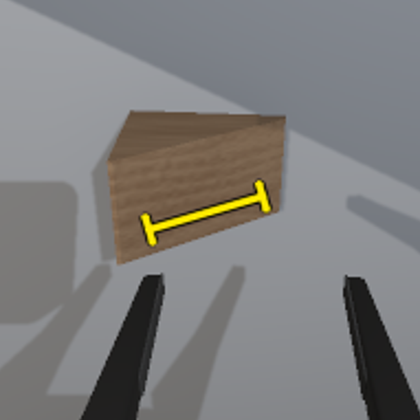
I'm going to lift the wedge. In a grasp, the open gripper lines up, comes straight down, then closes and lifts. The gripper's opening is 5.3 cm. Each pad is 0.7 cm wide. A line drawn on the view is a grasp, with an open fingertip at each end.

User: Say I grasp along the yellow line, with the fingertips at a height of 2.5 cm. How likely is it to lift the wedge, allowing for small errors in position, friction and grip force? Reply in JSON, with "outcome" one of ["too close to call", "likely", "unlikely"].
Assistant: {"outcome": "unlikely"}
